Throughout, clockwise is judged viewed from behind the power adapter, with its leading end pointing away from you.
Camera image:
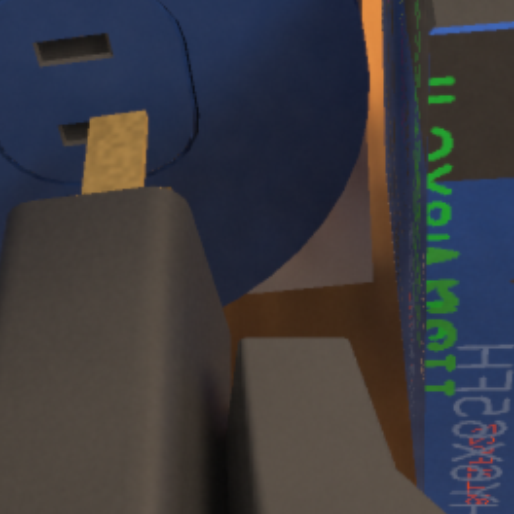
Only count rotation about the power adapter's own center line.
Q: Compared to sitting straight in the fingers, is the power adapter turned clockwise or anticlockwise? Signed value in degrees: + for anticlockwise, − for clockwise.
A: 15
